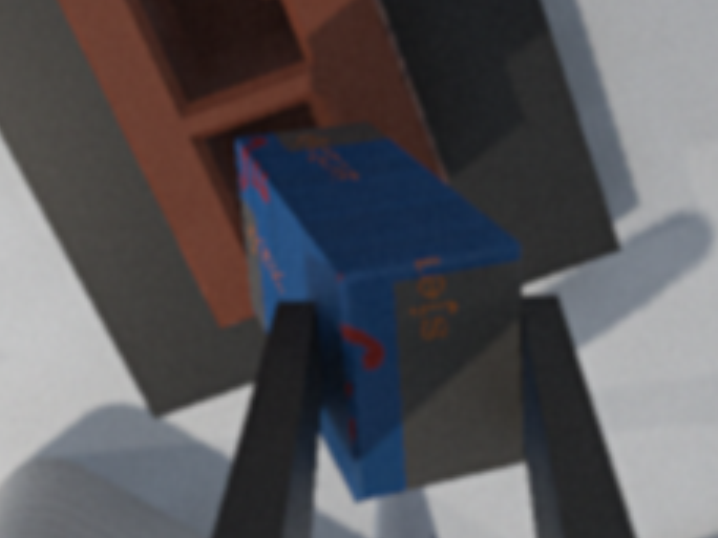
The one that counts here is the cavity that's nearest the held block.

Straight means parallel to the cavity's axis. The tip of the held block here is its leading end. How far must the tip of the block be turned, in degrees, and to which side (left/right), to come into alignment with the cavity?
13 degrees, right

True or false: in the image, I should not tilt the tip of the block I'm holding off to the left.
True

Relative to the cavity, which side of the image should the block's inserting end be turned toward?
Right

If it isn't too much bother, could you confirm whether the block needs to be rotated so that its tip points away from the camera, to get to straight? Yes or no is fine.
No

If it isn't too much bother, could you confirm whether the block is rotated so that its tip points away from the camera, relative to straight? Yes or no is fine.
Yes

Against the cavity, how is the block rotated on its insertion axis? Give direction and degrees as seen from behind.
Clockwise 18°

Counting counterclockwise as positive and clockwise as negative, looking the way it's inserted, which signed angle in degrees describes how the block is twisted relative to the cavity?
-18°

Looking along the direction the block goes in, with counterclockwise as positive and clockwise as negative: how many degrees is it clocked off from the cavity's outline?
-18°

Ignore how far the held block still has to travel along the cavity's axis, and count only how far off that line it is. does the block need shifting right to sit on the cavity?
no

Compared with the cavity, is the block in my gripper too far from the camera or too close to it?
It's too close to the camera.
